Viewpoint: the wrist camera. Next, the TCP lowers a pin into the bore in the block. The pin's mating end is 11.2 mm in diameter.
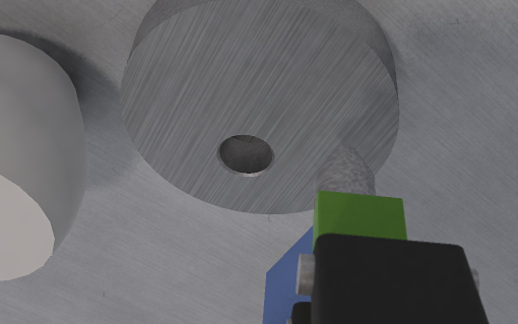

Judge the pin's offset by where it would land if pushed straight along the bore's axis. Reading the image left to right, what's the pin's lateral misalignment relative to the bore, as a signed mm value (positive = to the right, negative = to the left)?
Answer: +19.8 mm

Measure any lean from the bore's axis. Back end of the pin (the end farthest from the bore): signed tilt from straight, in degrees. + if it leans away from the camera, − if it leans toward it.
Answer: 5°

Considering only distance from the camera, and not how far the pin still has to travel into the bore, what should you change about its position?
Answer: Move it farther from the camera

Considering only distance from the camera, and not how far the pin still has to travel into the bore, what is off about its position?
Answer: It is too close to the camera

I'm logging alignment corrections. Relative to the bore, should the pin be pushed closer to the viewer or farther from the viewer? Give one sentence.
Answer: It should be pushed farther from the viewer.
